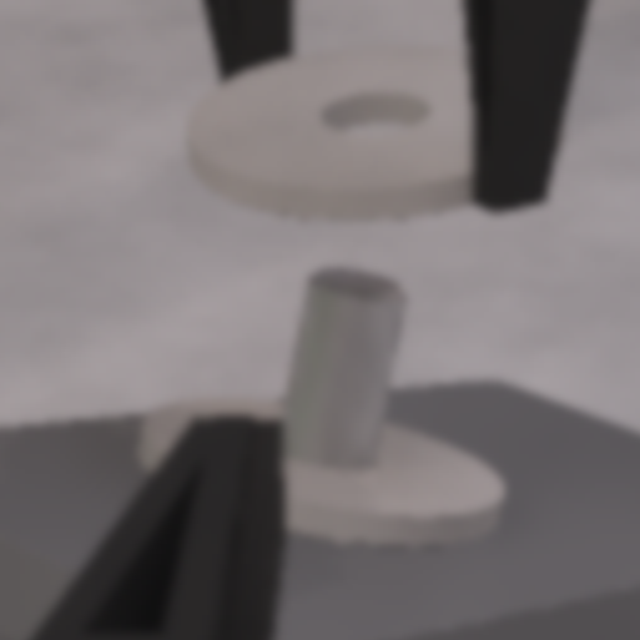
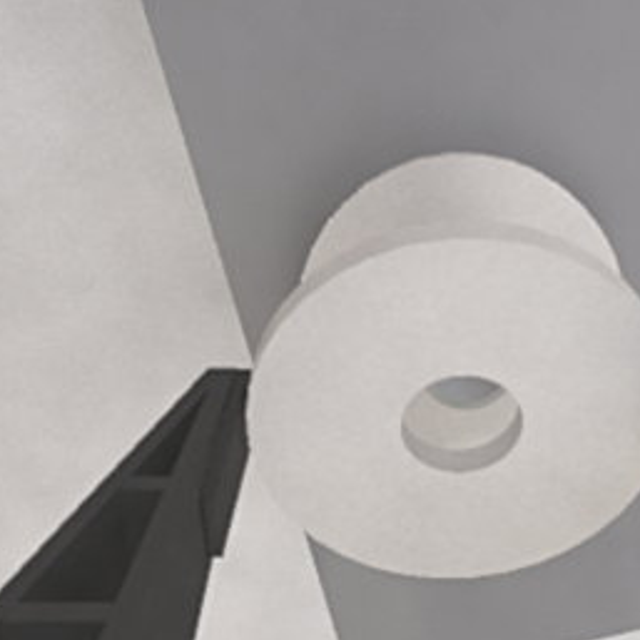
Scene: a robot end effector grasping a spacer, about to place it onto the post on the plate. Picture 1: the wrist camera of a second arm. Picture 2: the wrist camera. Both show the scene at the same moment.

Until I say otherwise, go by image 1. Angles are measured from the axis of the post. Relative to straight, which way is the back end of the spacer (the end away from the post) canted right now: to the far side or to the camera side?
Camera side
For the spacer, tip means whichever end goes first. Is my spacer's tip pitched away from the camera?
Yes.
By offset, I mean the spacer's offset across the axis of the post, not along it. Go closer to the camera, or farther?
Closer.
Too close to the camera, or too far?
Too far.
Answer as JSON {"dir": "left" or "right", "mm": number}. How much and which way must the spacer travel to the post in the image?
{"dir": "right", "mm": 1.0}
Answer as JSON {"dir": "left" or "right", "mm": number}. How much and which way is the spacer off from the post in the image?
{"dir": "left", "mm": 1.0}
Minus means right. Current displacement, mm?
1.0 mm
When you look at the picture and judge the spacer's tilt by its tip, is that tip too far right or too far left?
The tip is too far right.
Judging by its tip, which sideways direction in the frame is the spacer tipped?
Right
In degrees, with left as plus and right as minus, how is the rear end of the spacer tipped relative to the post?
+14.1°
